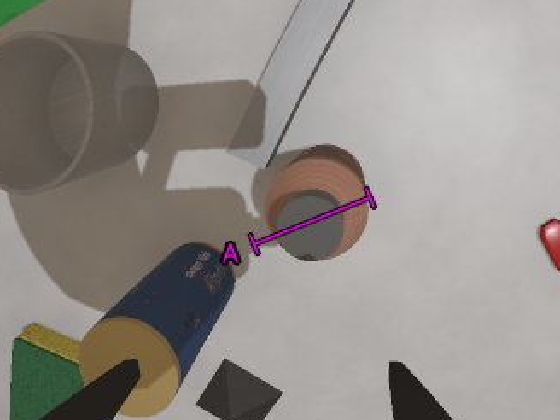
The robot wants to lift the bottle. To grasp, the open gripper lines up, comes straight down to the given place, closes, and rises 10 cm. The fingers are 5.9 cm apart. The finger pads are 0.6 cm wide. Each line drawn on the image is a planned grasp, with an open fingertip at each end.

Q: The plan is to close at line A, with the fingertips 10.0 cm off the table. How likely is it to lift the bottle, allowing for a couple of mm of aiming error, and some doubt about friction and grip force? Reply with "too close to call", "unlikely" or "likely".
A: likely
